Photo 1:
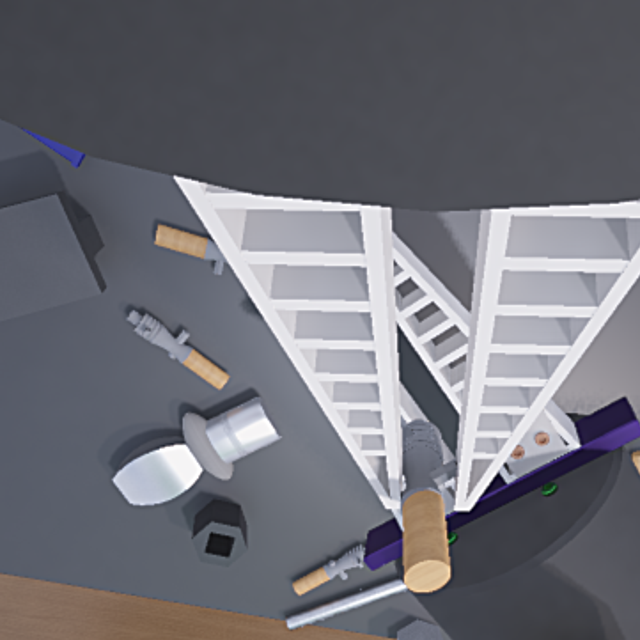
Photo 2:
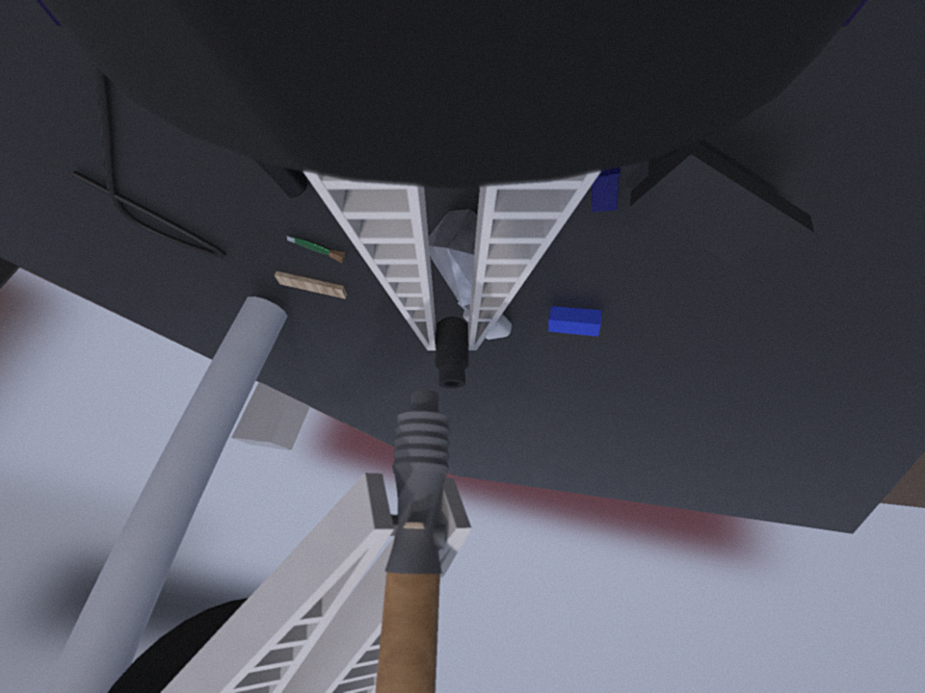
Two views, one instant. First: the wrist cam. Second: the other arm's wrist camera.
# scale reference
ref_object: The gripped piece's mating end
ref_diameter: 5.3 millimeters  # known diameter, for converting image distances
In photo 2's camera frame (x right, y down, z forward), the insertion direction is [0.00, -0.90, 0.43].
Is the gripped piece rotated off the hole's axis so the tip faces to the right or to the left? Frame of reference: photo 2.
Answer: right

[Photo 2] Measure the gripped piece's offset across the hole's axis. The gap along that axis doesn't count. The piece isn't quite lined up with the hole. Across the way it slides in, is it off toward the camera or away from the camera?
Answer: toward

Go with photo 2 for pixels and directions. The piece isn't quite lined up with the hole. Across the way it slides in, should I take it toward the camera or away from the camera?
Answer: away

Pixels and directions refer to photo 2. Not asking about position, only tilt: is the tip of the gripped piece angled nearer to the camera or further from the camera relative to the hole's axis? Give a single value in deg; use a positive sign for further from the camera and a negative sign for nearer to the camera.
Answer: 1

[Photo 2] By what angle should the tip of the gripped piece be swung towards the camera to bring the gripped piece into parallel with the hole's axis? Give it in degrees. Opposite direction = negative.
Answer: 1

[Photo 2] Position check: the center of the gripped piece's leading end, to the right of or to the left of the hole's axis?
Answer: left

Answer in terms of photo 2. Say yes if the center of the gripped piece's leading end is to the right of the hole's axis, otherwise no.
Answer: no
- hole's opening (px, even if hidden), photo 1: x=238, y=168
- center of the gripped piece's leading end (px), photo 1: x=418, y=428
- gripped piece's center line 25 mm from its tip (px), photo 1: x=422, y=491
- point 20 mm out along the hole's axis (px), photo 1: x=217, y=190
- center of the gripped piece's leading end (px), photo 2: x=425, y=394
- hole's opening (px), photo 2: x=452, y=384
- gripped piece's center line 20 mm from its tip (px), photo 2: x=418, y=504
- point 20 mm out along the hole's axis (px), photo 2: x=452, y=438
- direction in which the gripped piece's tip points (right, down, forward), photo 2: [0.03, -0.89, 0.45]
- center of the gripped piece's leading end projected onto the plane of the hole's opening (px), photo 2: x=428, y=283
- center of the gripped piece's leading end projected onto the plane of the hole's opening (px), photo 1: x=419, y=377
